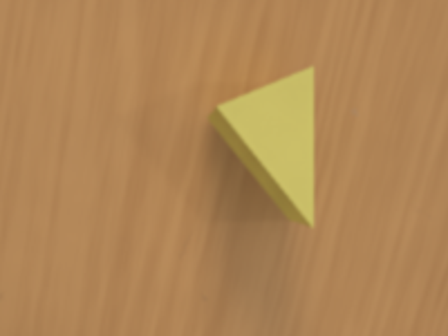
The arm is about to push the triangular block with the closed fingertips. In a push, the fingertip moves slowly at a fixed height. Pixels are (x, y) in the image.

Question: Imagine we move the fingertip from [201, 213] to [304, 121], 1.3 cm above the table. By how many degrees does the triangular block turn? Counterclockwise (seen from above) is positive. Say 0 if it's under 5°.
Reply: 49
